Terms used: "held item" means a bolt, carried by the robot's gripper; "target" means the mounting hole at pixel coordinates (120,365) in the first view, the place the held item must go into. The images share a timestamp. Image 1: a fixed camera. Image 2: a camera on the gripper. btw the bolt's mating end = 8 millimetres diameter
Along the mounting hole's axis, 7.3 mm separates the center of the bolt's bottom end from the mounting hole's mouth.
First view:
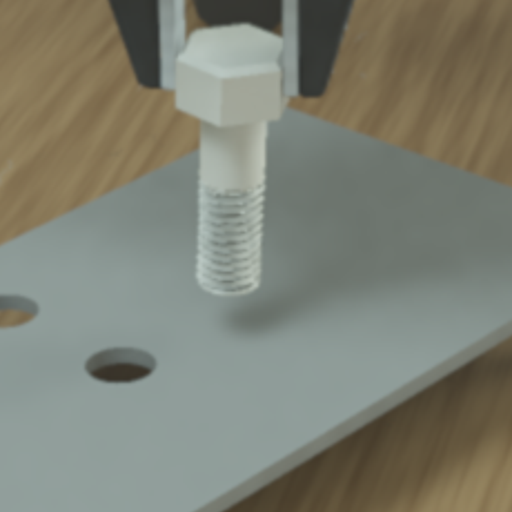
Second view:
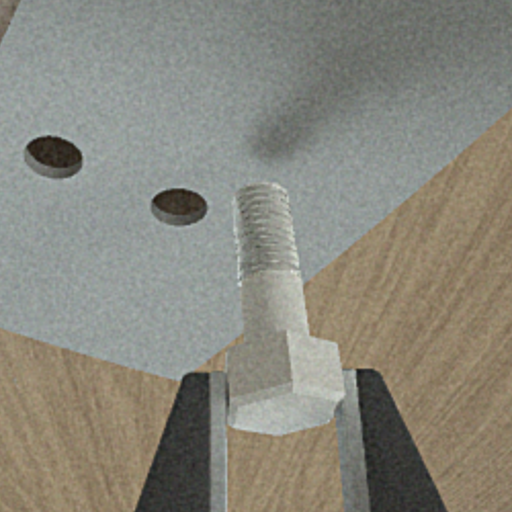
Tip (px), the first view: [228, 281]
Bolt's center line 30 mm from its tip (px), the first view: [235, 58]
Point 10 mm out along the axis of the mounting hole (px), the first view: [117, 293]
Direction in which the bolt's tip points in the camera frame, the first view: [0.01, 0.81, 0.58]
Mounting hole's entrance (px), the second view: [178, 207]
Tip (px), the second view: [260, 199]
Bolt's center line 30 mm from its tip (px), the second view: [283, 403]
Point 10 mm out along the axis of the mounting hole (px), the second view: [176, 259]
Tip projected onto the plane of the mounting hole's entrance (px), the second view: [257, 161]
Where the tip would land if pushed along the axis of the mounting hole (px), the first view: [229, 332]

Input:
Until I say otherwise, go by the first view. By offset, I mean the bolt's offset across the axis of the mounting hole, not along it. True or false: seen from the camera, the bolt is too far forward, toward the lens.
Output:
False

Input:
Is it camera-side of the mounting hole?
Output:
No.

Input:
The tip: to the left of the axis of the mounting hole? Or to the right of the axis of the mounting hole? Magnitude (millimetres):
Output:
Right, 13.7 mm

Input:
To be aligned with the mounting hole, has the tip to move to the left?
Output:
Yes
